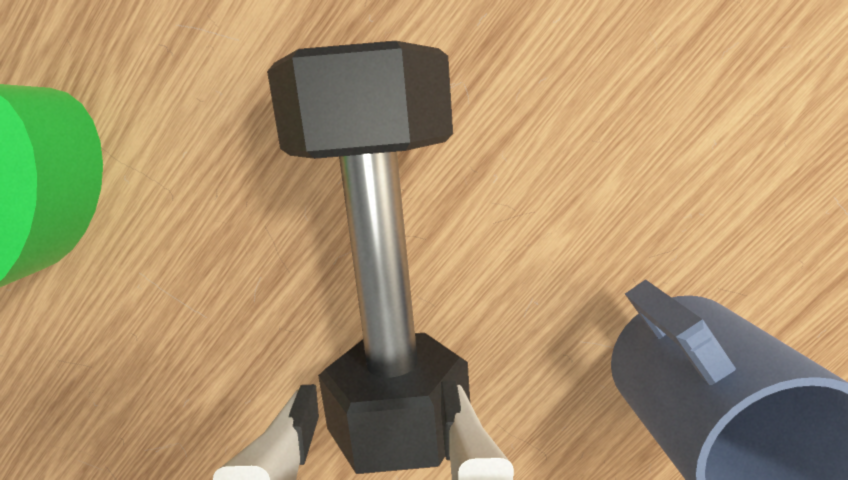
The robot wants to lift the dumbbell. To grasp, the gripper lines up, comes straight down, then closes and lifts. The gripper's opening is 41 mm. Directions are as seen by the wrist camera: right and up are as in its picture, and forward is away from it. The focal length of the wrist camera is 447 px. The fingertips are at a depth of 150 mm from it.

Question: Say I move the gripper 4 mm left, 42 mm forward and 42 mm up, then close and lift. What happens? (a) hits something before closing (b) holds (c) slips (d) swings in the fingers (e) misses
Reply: c

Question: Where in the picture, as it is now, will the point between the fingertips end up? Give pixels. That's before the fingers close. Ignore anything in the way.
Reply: [380, 265]

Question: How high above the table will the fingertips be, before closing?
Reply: 38 mm
